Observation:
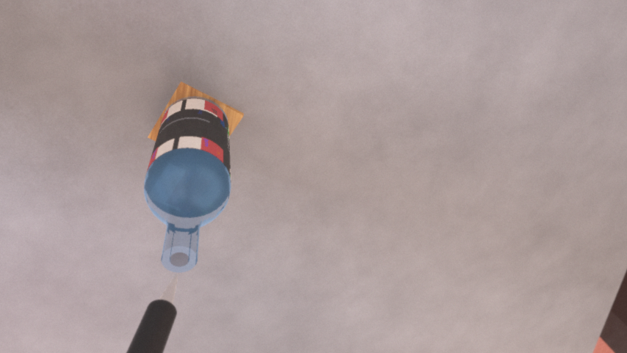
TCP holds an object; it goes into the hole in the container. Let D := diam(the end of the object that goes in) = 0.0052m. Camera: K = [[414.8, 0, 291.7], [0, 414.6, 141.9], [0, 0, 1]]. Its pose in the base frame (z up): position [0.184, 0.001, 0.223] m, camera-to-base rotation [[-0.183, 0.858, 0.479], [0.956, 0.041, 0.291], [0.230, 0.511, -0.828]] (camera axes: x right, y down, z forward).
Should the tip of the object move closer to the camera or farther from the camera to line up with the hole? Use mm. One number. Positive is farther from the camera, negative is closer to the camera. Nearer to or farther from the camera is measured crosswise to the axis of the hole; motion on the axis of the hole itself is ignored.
1.0
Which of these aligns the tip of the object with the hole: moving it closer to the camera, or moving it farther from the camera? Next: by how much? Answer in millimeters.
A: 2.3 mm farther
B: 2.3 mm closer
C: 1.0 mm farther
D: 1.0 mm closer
C
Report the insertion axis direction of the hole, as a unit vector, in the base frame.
[0.04, 0.09, -0.99]
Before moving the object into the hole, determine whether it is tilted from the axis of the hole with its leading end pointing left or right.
Right
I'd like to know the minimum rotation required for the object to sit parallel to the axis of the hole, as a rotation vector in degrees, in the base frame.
[-10, 7, 0]
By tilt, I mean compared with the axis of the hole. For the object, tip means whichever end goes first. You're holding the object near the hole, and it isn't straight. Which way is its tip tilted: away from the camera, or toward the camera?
away
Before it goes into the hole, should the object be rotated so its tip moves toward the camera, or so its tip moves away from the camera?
It should be rotated so its tip moves toward the camera.
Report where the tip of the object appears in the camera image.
(176, 274)
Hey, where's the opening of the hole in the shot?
(179, 259)
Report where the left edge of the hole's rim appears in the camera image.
(169, 259)
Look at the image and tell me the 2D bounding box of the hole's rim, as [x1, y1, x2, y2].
[169, 252, 189, 266]
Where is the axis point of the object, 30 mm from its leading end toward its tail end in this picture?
(148, 344)
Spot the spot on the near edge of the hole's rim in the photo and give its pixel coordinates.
(180, 252)
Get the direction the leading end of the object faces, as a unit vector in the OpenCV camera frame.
[0.00, -0.34, 0.94]
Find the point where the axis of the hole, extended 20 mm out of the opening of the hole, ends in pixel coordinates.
(173, 304)
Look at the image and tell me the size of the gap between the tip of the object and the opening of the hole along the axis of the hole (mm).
8.2 mm
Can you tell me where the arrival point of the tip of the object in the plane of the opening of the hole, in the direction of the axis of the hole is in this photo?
(179, 257)
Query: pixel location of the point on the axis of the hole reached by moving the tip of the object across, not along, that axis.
(177, 276)
